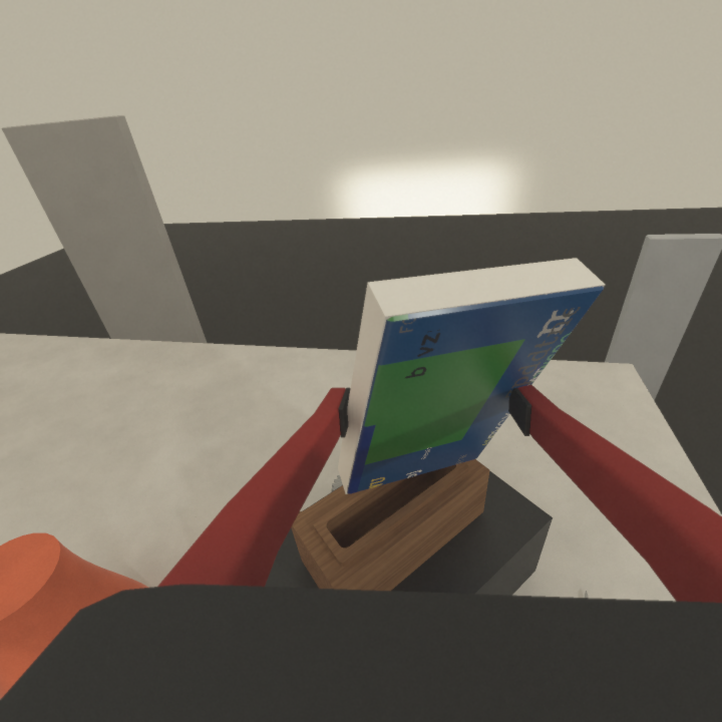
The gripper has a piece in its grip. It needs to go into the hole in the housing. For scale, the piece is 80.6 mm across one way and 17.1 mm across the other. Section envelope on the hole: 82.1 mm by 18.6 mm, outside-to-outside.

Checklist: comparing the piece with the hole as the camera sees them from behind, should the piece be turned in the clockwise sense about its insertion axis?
No
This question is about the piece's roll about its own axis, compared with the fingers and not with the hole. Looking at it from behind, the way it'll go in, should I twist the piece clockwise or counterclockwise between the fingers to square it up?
clockwise
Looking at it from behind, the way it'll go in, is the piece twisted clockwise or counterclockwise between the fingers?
counterclockwise
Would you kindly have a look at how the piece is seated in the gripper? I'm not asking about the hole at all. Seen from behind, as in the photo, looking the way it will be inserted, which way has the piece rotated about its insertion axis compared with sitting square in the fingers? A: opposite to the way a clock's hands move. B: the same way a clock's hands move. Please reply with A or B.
A
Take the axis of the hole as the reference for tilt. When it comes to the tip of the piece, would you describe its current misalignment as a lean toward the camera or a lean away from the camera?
Away
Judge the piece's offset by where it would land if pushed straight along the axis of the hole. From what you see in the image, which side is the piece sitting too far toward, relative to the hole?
The right
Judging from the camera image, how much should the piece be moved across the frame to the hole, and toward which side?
9 mm toward the left
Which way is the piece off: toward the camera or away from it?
Away from the camera, 12 mm.
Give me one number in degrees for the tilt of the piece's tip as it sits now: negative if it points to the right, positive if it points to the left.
+12.1°
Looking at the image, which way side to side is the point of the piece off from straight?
Left
